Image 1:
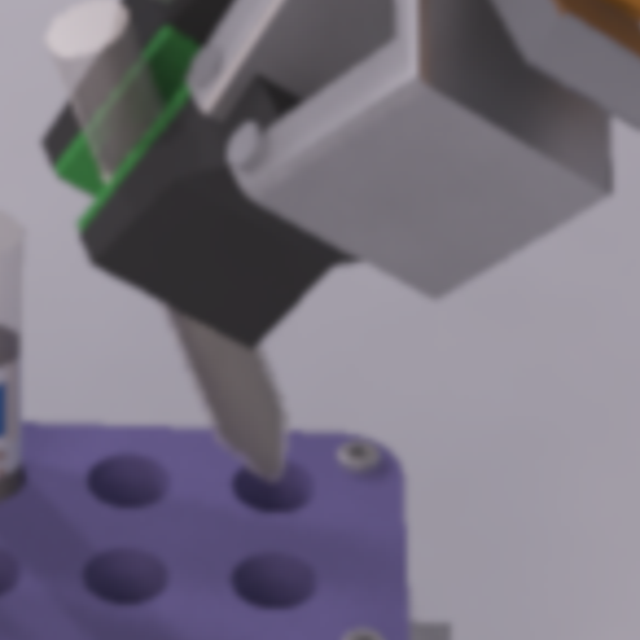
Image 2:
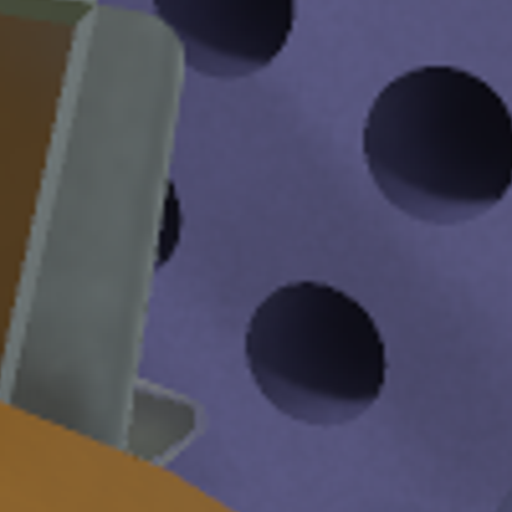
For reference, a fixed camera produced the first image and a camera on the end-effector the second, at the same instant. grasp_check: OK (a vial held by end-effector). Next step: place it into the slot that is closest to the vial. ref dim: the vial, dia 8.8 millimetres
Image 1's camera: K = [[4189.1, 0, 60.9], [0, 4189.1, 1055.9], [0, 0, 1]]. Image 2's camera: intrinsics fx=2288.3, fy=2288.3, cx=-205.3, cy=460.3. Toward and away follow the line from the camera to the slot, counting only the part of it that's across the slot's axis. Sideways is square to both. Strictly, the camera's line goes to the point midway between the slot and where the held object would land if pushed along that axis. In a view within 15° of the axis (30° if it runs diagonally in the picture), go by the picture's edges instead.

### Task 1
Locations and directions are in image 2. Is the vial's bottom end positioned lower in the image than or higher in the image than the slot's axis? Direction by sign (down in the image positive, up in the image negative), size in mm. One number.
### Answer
-0.8
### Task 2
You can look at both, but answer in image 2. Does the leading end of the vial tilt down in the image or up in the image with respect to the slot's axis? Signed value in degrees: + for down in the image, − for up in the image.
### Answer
+18
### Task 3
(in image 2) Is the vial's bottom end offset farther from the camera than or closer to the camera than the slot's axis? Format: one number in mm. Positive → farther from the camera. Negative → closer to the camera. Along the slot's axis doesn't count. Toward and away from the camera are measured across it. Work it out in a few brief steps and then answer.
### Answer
Image 2: leading end at [195, 417], slot at [314, 354]
Image 1: leading end at [273, 475], slot at [274, 581]
Let g be the gap along the axis, d the offset away from image 2's camera, and s the offset downward in image 2
s ≈ -0.8 mm
In image 2 it looks 8.2 mm out along the axis: 0.52 g + 0.86 d = 8.2
In image 1 it looks 11.9 mm out along the axis: 0.76 g - 0.61 d - 0.22 s = 11.9
Solving: g = 15.5 mm, d = 0.1 mm
Final answer: +0.1
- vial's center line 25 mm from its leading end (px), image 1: [205, 312]
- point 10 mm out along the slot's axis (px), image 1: [278, 514]
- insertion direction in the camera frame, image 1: [-0.02, 0.68, 0.73]
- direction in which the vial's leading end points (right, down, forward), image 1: [0.33, 0.61, 0.72]
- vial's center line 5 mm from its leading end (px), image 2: [134, 427]
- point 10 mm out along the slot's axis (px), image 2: [246, 399]
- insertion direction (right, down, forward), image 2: [0.60, -0.32, 0.73]
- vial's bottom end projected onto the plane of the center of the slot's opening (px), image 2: [305, 346]
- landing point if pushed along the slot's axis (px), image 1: [266, 580]
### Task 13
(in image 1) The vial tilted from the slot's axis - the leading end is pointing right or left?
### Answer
right
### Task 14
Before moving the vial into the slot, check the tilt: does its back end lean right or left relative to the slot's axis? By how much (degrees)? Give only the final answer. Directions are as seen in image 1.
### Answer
20° left
